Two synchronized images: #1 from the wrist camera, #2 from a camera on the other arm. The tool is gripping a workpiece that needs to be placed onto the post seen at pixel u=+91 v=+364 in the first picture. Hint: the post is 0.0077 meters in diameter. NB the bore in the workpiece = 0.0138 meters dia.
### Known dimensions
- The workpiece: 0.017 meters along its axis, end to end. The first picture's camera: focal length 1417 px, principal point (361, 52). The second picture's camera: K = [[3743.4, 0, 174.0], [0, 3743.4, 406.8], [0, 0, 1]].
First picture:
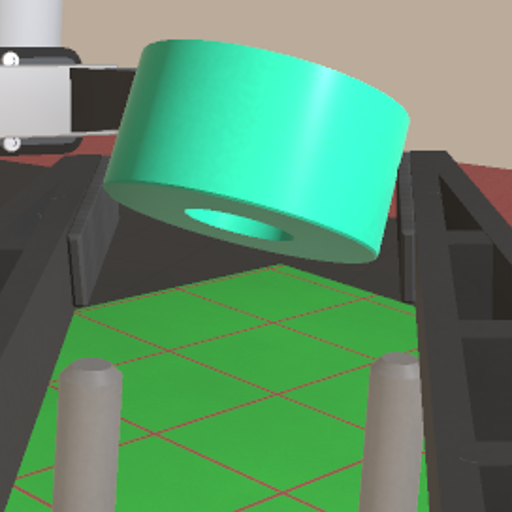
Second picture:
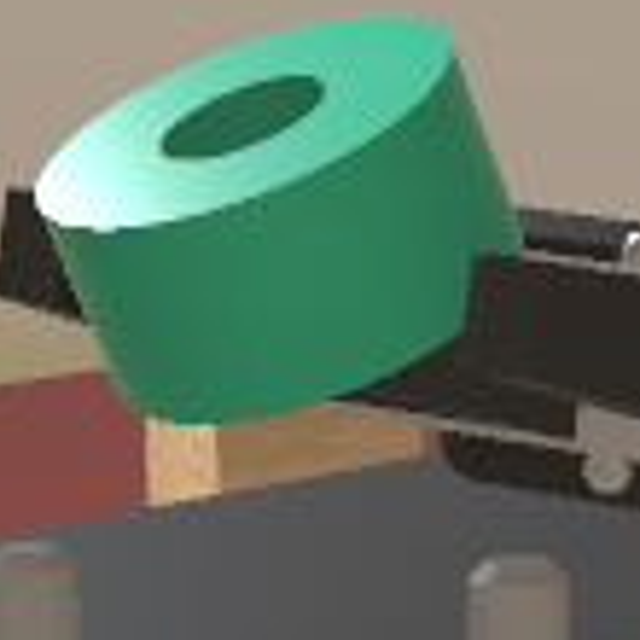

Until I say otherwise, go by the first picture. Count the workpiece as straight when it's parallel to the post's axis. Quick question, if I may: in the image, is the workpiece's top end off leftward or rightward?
It is off 12° rightward.

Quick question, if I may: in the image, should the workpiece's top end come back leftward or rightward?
It should come back 12° leftward.

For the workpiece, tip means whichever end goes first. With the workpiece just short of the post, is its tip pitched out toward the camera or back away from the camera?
Out toward the camera

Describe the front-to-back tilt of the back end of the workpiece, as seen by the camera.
Leaning away from the camera

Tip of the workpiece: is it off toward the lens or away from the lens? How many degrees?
Toward the lens, 22°

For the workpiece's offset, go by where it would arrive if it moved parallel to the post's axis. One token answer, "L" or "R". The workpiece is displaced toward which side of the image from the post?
R
